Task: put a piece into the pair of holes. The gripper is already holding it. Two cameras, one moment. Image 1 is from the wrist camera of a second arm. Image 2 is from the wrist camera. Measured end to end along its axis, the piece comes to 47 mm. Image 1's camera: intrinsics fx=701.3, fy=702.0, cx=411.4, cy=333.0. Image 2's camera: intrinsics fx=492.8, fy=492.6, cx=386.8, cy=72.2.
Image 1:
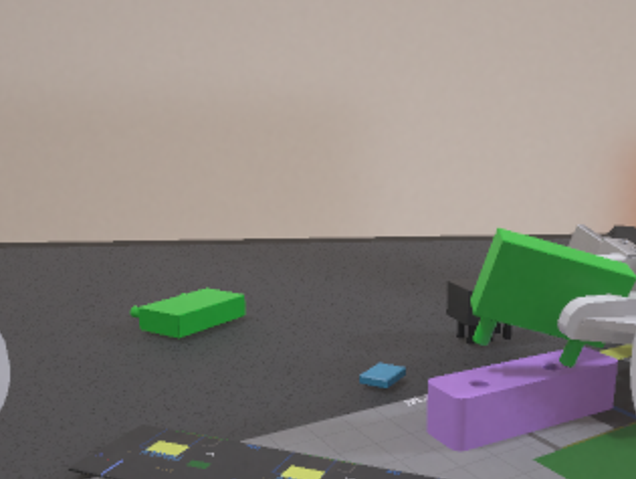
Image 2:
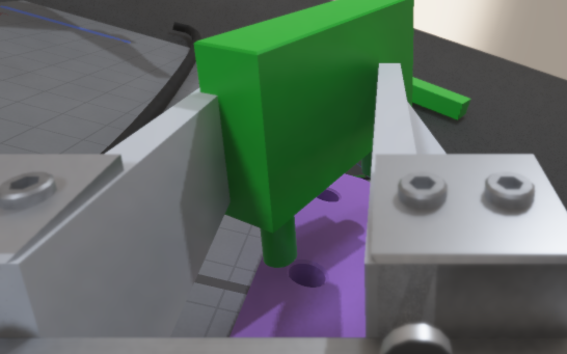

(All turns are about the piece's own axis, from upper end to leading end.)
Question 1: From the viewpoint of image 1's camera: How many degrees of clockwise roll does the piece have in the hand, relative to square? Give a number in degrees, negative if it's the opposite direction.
28
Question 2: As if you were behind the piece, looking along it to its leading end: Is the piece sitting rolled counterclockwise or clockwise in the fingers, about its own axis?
Clockwise
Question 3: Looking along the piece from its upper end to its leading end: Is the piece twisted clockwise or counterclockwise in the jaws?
Clockwise
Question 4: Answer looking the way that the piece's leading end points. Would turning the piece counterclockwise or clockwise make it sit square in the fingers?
Counterclockwise
